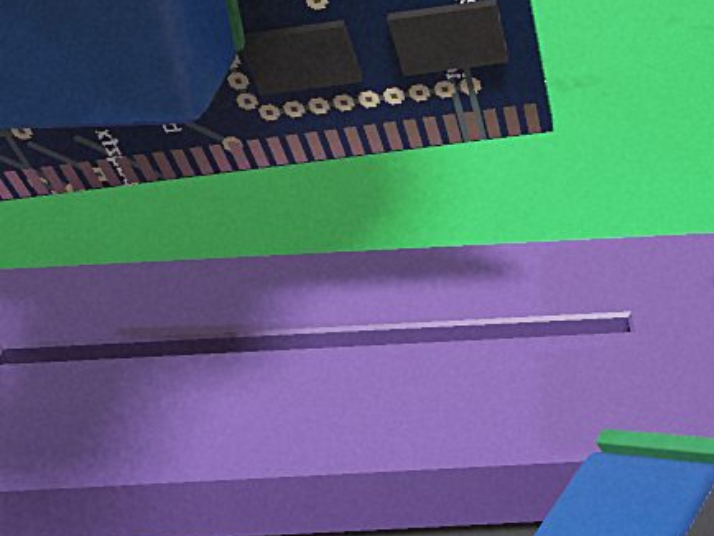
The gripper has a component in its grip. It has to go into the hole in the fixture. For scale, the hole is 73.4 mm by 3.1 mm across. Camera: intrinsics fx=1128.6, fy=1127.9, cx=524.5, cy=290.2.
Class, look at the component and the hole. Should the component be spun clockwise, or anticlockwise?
anticlockwise
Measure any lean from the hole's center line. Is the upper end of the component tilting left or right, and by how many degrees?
Left, 10 degrees
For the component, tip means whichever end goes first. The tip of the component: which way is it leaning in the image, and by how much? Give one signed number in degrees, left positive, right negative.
-10°
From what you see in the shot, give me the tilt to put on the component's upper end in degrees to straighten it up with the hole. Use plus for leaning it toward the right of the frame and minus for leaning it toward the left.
10°
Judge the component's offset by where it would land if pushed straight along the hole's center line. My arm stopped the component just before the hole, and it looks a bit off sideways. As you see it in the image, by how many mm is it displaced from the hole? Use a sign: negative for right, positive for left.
+7 mm
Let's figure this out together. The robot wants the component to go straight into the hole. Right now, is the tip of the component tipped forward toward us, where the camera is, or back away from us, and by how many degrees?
Back away from us, 11 degrees.
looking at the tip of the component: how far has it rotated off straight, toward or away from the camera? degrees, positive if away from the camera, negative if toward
+11°
